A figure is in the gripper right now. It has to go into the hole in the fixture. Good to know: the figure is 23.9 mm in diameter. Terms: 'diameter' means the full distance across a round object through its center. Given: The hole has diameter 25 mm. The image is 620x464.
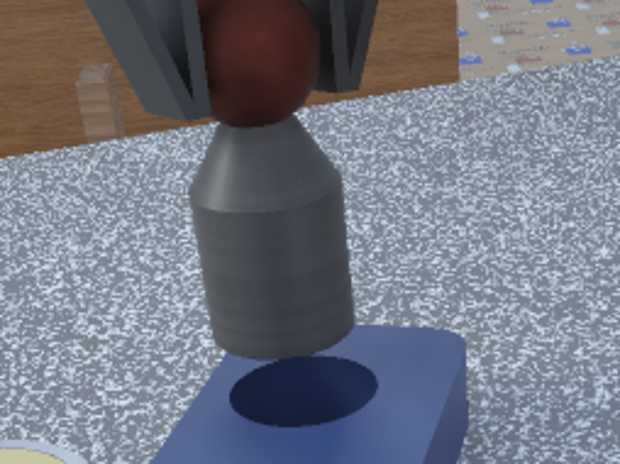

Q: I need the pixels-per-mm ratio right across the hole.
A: 6.0

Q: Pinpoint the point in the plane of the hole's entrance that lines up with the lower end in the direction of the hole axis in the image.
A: (290, 376)

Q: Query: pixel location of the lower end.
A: (284, 328)

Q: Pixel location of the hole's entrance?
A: (303, 389)

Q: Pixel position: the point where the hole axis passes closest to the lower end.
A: (297, 341)

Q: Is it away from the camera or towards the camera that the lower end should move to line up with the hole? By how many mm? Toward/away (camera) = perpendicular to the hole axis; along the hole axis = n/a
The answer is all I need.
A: towards, 5.4 mm

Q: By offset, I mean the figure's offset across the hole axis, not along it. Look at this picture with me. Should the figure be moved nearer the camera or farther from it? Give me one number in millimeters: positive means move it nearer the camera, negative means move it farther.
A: +5.4 mm

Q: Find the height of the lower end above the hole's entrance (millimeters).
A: 8.9 mm

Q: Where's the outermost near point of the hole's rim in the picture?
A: (308, 426)

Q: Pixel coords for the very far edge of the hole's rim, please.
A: (299, 356)

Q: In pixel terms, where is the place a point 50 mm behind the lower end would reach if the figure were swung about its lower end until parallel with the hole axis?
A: (242, 7)

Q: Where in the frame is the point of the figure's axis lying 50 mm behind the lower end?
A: (242, 7)
